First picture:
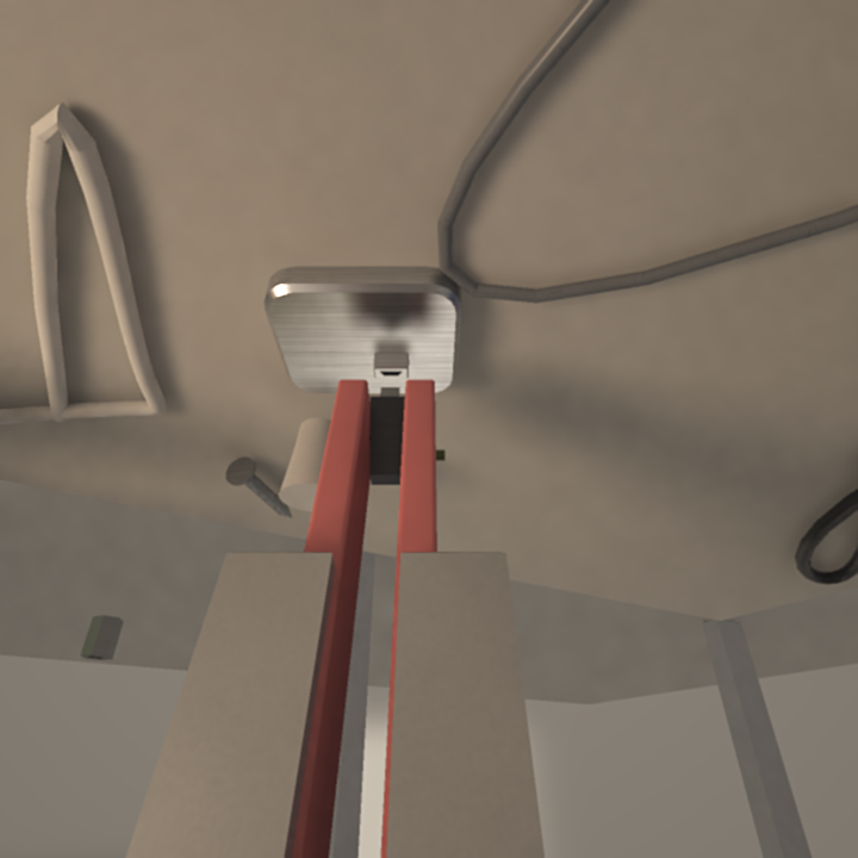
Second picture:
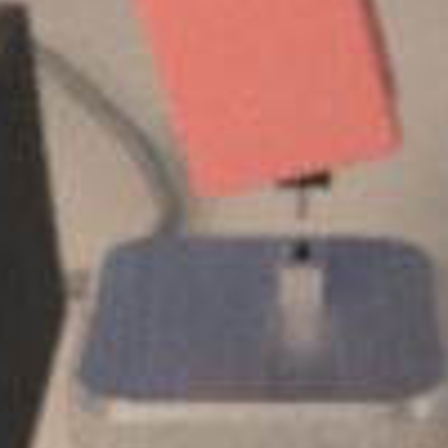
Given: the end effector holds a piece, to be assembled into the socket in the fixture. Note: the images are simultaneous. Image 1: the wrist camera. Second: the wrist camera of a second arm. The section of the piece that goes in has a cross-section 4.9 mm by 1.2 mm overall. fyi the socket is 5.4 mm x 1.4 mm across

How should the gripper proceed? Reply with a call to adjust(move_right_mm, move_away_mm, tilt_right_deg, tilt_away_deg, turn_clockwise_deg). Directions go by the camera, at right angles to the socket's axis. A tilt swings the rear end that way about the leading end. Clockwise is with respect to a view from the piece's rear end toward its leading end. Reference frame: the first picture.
adjust(0.0, 0.0, 0, 0, 0)

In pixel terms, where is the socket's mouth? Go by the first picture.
(391, 373)

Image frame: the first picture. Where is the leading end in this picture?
(390, 388)

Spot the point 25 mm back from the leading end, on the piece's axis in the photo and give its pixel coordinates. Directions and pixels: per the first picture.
(386, 472)

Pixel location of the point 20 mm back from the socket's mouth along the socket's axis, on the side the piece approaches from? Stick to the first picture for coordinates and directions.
(388, 437)

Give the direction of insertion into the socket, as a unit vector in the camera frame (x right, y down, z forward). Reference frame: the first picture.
[0.00, -0.84, 0.55]

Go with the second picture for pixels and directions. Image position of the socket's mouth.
(302, 251)

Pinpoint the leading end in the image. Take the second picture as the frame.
(302, 212)

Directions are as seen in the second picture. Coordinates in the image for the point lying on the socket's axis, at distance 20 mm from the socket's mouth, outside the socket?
(303, 88)

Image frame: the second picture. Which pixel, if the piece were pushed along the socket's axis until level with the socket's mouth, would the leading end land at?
(302, 251)

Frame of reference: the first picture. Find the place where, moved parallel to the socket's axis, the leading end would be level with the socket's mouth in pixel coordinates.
(391, 373)
